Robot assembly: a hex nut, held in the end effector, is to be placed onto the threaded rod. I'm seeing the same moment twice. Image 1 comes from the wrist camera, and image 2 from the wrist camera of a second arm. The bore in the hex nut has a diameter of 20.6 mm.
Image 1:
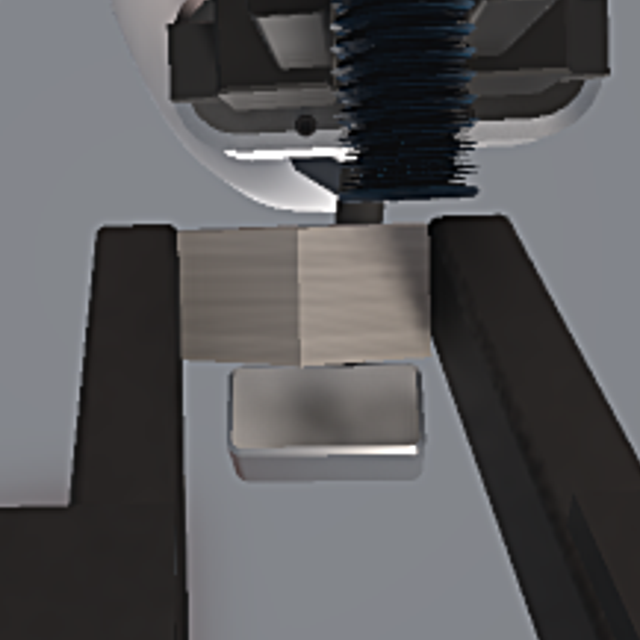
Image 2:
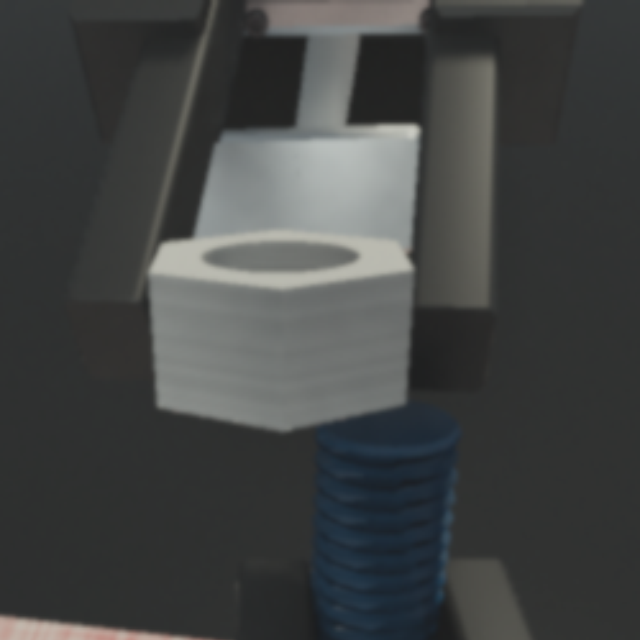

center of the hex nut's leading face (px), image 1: (303, 227)
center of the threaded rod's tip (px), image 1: (407, 200)
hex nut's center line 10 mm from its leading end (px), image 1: (305, 300)
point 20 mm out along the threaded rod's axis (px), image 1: (413, 343)
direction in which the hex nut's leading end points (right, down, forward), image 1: [-0.03, -1.00, -0.01]
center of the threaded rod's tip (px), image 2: (388, 421)
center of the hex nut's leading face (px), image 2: (280, 384)
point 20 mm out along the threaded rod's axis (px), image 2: (398, 267)
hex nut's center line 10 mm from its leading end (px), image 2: (280, 310)
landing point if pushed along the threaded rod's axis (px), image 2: (280, 406)
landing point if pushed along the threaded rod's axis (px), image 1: (302, 204)
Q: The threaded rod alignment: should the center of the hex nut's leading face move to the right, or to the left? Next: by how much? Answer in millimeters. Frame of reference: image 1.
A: right, 14.4 mm
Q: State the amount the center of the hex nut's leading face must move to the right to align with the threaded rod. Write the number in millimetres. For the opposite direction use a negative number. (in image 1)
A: 14.4
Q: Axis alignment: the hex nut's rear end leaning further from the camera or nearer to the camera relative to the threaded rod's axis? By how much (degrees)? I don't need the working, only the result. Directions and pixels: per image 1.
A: nearer, 1.2°
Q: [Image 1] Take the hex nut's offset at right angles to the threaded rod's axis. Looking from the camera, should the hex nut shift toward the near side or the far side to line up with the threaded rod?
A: Far side
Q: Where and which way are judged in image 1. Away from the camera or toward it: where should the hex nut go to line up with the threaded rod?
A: Away from it
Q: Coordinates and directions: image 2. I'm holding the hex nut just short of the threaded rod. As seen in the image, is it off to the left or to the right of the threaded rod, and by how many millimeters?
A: To the left, 14.8 mm
